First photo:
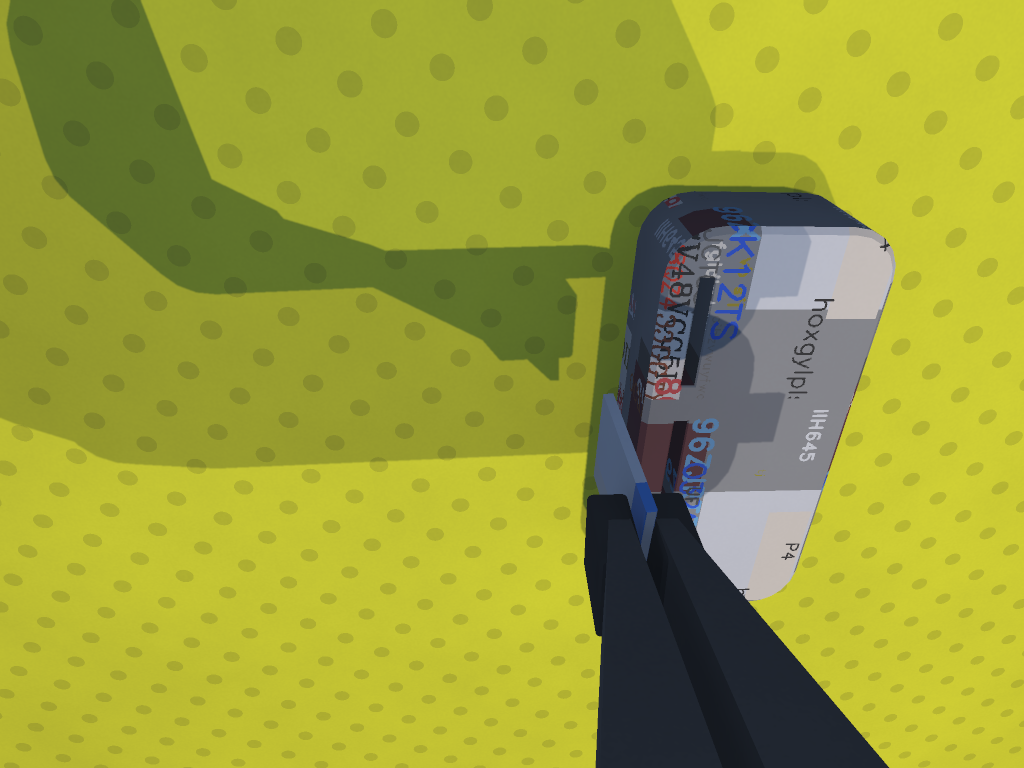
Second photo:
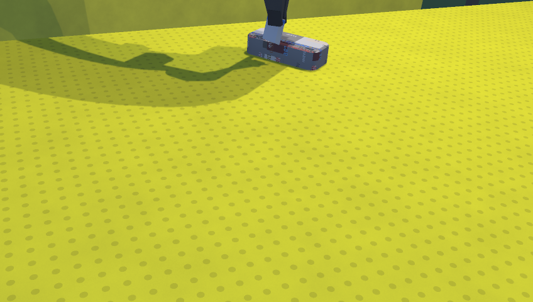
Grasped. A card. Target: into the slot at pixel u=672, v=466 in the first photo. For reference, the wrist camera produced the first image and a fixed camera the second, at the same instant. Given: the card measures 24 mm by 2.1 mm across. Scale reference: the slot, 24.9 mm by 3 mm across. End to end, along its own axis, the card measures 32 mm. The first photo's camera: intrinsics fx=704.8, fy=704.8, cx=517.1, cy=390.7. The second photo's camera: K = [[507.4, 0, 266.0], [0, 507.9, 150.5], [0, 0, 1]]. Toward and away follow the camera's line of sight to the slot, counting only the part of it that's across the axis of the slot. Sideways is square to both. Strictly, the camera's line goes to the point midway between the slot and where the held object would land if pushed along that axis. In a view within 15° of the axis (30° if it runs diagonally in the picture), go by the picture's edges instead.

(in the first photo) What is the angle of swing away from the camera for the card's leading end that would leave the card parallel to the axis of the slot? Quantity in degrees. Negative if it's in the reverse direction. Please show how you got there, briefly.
If it were straight, the card would be seen about 37° from end-on
It's seen about 46° from end-on
Its rear end leans 46 - 37 = 9° away from the camera, so its leading end points towards the camera
Final answer: +9

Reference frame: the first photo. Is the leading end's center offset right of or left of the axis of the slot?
left

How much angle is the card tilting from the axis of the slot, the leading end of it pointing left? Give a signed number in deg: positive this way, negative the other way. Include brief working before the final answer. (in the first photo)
Leading end at (602, 435)
10 mm back along its center line: (613, 468)
If it were straight, that would be at (611, 463)
The difference has a component of 0.8 px right
At about 4.88 px/mm, that's 0.8 / 4.88 = 0.2 mm
Its rear end leans asin(0.2 / 10) = 1° that way, so its leading end points left
Final answer: +1

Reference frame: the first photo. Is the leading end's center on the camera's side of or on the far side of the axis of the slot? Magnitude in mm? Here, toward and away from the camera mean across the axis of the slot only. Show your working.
The first photo: leading end at (602, 435), slot at (672, 466)
The second photo: leading end at (270, 41), slot at (285, 42)
Let g be the gap along the axis, d the offset away from the first photo's camera, and s the offset to the right in the first photo
s ≈ -12.3 mm
In the first photo it looks -11.5 mm out along the axis: 0.66 g + 0.75 d + 0.04 s = -11.5
In the second photo it looks -0.1 mm out along the axis: 0.95 g - 0.02 d + 0.32 s = -0.1
Solving: g = 3.7 mm, d = -17.9 mm
Final answer: camera's side, 17.9 mm

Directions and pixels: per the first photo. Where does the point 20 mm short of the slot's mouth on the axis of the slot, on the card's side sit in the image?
(697, 525)

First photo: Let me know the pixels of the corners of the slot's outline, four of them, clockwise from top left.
(674, 422), (687, 421), (671, 507), (658, 507)

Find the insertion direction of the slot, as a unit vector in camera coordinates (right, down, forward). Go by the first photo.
[-0.07, -0.53, 0.85]

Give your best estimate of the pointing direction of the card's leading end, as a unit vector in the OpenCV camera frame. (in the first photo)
[-0.14, -0.63, 0.76]

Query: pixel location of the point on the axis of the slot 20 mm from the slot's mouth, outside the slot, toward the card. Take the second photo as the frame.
(286, 27)

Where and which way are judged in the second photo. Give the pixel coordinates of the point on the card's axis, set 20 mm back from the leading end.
(274, 26)

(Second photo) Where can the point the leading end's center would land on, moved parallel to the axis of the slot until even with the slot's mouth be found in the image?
(270, 44)

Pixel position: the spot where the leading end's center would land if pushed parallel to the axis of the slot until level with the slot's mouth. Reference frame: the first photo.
(599, 426)

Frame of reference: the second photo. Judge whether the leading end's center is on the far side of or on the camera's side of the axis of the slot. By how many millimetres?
camera's side, 10.7 mm

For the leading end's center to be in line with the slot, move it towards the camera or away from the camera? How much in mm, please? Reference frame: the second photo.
away, 10.7 mm
